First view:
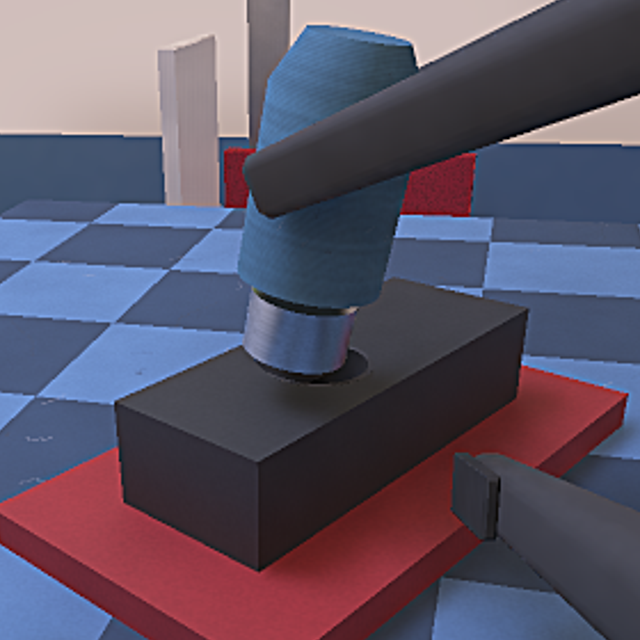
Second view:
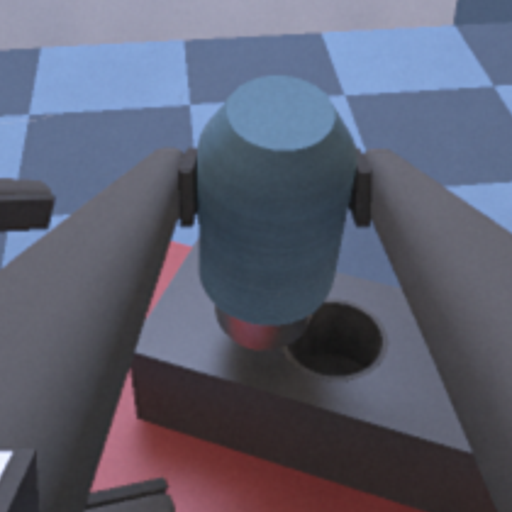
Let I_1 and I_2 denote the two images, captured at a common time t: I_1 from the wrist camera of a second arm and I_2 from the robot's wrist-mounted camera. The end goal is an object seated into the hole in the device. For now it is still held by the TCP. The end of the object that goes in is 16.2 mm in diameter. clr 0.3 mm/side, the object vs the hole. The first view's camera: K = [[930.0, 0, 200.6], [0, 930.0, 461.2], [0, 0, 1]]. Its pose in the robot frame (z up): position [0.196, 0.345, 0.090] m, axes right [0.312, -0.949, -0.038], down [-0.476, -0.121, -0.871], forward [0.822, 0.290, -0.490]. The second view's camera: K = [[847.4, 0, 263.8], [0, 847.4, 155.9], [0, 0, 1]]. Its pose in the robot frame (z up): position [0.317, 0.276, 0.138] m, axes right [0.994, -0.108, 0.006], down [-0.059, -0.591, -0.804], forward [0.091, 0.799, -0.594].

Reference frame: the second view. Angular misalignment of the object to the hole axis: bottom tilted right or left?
left
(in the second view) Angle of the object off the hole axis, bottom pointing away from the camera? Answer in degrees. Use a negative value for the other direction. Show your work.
If it were straight, the object would be seen about 43° from end-on
It's seen about 33° from end-on
Its upper end leans 43 - 33 = 10° toward the camera, so its bottom points away from the camera
So: 10
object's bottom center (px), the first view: (290, 364)
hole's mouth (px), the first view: (318, 363)
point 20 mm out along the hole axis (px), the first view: (321, 247)
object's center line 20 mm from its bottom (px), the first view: (316, 240)
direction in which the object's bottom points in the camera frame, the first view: [-0.14, 0.85, 0.51]
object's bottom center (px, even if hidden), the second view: (262, 315)
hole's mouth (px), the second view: (333, 337)
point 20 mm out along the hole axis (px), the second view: (340, 252)
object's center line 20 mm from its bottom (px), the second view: (268, 243)
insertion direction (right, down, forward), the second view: [-0.01, 0.80, 0.59]
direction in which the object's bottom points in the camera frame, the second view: [-0.05, 0.69, 0.72]
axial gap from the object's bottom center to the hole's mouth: 4.9 mm
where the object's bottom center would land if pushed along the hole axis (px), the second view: (262, 335)
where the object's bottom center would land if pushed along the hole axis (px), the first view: (290, 392)
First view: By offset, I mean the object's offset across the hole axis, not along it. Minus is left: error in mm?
-4.4 mm
